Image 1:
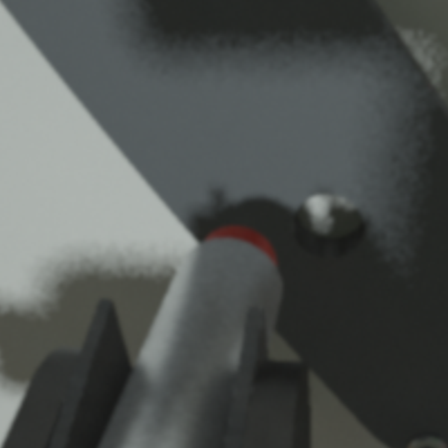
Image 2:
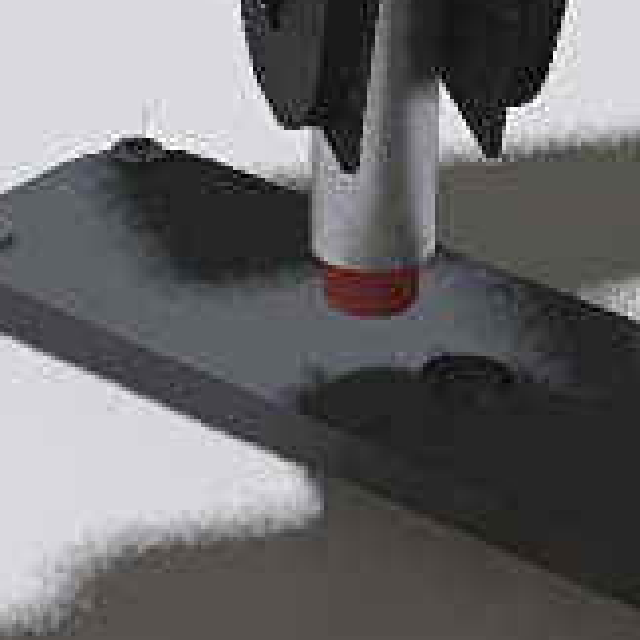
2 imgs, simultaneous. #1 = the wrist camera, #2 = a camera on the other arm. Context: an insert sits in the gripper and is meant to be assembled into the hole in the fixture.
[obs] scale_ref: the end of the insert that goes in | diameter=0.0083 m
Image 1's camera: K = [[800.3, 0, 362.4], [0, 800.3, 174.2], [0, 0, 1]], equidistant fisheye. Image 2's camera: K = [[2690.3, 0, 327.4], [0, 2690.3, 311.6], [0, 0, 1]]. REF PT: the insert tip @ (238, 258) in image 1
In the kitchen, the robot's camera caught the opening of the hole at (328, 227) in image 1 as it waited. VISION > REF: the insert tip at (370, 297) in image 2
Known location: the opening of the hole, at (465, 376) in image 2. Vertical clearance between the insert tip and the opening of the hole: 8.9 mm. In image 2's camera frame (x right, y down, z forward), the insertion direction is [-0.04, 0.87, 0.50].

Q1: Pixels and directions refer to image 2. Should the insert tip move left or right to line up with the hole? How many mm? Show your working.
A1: Tip at (370, 297), hole at (465, 376)
Gap along the axis ≈ 8.9 mm
Pushed straight in, it lands at (365, 384)
Its miss has a component of 99.3 px left
Scale that way ≈ 11.22 px/mm
Offset = 99.3 / 11.22 = 8.9 mm
Final answer: Right, 8.9 mm

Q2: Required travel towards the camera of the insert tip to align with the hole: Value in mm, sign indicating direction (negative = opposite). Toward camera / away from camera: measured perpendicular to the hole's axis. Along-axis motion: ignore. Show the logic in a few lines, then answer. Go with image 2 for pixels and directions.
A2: Image 2: tip at (370, 297), hole at (465, 376)
Image 1: tip at (238, 258), hole at (328, 227)
Let g be the gap along the axis, d the offset away from image 2's camera, and s the offset to the right in image 2
s ≈ -8.8 mm
In image 2 it looks 6.3 mm out along the axis: 0.86 g + 0.51 d + 0.01 s = 6.3
In image 1 it looks 4.5 mm out along the axis: 0.5 g - 0.83 d + 0.24 s = 4.5
Solving: g = 9.0 mm, d = -2.6 mm
Final answer: -2.6

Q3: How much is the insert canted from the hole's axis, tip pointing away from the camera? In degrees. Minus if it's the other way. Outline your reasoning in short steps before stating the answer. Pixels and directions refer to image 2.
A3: If it were straight, the insert would be seen about 61° from end-on
It's seen about 62° from end-on
Its rear end leans 62 - 61 = 1° away from the camera, so its tip points towards the camera
Final answer: -1

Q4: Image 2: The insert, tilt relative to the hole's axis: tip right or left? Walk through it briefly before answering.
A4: Tip at (370, 297)
20 mm back along its center line: (375, 85)
If it were straight, that would be at (382, 88)
The difference has a component of 7.3 px left
At about 11.97 px/mm, that's 7.3 / 11.97 = 0.6 mm
Its rear end leans asin(0.6 / 20) = 2° that way, so its tip points right
Final answer: Right
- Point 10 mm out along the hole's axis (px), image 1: (322, 274)
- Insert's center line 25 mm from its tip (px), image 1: (187, 410)
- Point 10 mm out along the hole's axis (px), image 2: (473, 279)
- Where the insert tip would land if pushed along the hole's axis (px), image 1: (250, 218)
